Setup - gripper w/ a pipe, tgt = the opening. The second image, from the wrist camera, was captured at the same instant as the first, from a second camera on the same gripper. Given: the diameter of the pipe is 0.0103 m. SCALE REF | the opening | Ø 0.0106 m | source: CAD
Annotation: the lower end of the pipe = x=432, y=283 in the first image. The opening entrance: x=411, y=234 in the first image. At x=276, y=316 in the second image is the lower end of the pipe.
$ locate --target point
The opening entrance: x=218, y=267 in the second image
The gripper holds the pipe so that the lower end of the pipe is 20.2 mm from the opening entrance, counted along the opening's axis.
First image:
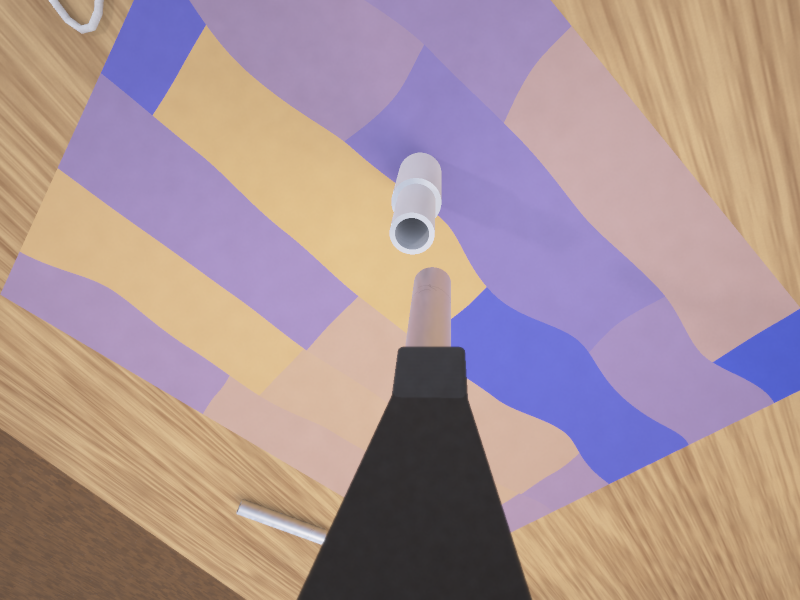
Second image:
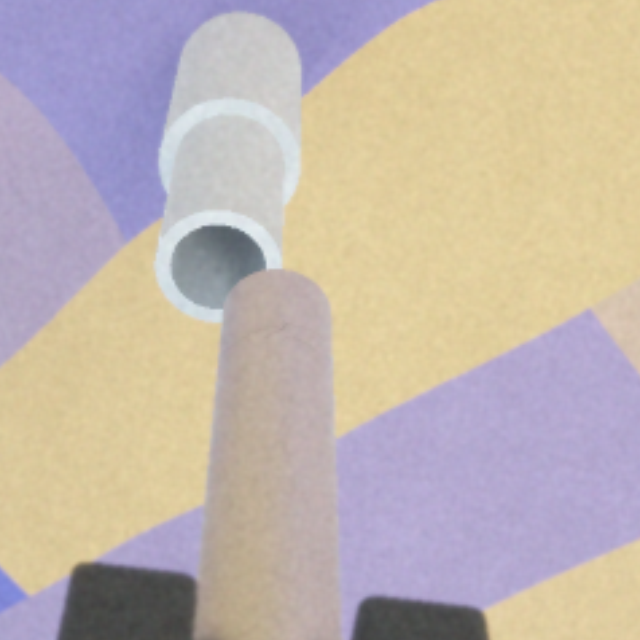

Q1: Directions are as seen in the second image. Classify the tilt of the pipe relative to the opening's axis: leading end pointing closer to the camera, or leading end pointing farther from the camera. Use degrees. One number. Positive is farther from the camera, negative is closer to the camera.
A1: -0.9

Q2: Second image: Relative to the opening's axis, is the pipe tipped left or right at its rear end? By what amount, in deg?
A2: 0.0 deg

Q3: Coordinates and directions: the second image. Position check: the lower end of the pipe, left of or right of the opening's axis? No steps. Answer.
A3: Right

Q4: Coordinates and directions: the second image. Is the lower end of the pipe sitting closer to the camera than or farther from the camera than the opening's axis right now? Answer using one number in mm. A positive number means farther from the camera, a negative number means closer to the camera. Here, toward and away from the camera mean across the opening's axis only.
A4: -6.2

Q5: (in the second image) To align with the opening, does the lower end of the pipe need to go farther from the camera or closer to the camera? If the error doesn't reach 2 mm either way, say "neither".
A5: Farther
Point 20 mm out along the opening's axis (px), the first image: x=407, y=264
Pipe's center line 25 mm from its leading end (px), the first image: x=428, y=338
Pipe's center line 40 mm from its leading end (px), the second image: x=267, y=614
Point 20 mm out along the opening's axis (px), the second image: x=207, y=365
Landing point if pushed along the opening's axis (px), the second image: x=279, y=220
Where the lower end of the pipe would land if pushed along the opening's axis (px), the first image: x=433, y=251
